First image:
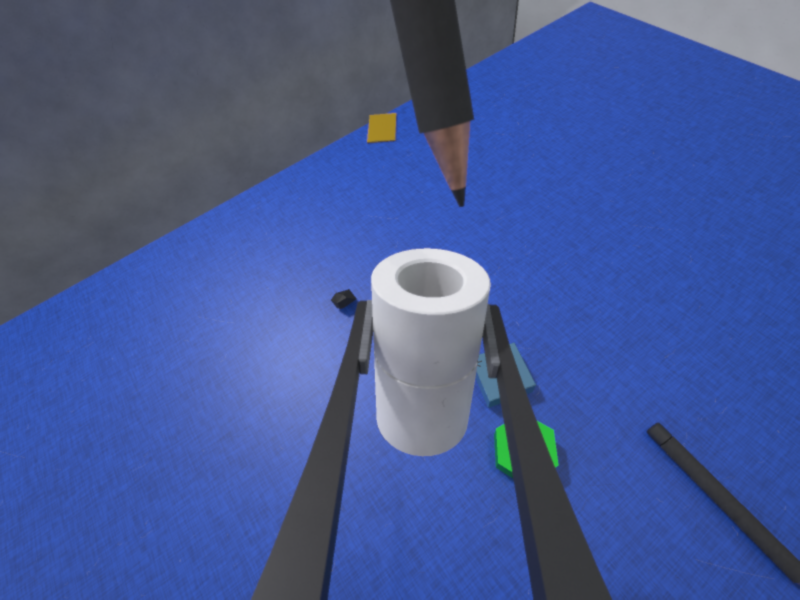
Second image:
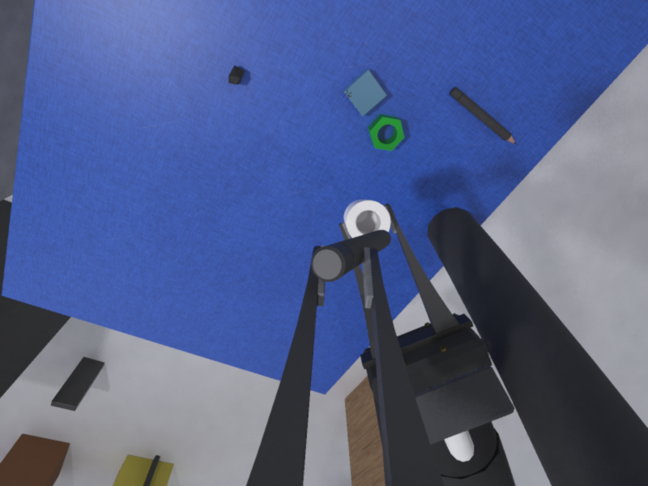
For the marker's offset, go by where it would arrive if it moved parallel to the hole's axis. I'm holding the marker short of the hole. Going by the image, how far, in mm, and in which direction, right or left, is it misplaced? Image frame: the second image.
9 mm, right
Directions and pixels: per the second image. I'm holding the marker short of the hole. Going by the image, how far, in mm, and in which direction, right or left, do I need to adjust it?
9 mm, left
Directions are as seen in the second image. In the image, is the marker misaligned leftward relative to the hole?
No
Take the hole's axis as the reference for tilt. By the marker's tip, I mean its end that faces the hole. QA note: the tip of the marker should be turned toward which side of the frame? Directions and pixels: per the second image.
Left
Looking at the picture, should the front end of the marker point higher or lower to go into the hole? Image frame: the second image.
higher
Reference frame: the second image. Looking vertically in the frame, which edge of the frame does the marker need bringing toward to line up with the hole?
The top edge
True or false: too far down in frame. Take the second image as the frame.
True
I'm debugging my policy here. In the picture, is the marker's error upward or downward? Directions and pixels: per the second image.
Downward
